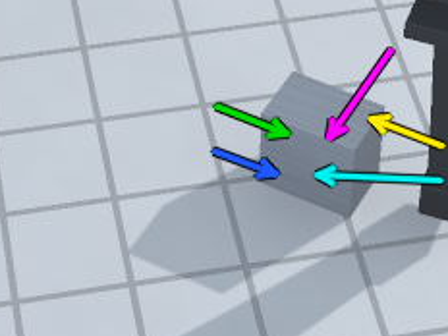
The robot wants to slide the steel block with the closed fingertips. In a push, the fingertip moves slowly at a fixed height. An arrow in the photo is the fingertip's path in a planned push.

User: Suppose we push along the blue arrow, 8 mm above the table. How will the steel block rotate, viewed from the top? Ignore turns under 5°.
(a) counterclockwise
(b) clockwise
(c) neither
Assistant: a
